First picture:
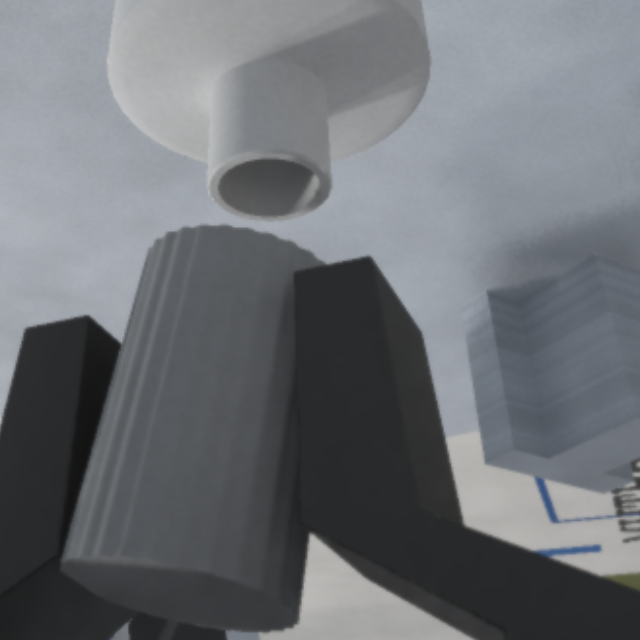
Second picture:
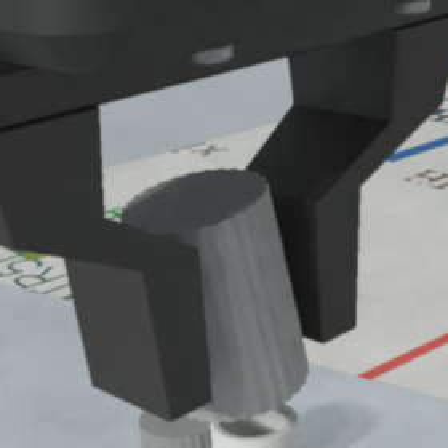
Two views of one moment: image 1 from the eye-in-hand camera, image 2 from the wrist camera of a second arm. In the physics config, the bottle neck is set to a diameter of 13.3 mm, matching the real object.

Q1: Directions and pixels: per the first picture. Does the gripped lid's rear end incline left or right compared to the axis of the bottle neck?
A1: left
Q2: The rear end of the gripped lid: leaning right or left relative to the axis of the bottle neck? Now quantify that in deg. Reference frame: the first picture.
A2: left, 10°
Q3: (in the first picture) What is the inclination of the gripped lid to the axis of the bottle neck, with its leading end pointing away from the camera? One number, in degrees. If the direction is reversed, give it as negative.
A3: -1
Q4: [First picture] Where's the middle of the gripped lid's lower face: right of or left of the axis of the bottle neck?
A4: left
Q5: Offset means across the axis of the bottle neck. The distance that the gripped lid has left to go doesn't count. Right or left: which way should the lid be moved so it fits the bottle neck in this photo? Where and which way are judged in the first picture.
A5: right
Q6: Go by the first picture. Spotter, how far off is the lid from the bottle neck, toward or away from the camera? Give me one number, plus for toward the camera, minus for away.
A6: -3.4 mm
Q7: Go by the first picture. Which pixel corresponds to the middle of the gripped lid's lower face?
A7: x=242, y=277
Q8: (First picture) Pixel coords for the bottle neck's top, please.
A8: x=269, y=188
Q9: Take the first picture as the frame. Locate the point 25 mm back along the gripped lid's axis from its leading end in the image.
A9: x=189, y=541
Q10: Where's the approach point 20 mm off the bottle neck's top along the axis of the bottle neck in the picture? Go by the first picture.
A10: x=270, y=371
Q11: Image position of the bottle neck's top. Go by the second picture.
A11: x=254, y=418
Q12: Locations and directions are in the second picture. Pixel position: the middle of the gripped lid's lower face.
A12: x=241, y=381
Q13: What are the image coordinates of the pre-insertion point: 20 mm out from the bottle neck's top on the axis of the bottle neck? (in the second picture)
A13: x=245, y=297
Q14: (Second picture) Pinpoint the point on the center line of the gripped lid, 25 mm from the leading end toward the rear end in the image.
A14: x=200, y=227
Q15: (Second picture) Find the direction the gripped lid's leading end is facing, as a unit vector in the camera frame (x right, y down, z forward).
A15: [0.19, 0.86, 0.47]
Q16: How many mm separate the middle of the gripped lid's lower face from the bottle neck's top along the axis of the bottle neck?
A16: 8.6 mm
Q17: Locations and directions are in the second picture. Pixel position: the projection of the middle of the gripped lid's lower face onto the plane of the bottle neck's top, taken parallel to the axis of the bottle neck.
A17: x=245, y=432
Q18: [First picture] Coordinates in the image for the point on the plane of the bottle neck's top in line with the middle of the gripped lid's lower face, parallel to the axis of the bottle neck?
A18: x=243, y=206
